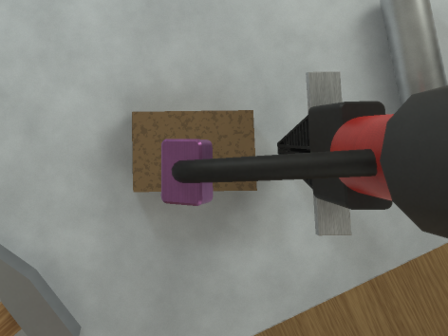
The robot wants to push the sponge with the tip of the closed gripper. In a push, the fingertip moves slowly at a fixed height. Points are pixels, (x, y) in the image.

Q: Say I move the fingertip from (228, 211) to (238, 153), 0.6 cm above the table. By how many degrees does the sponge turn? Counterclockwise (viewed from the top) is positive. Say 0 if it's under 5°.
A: 31
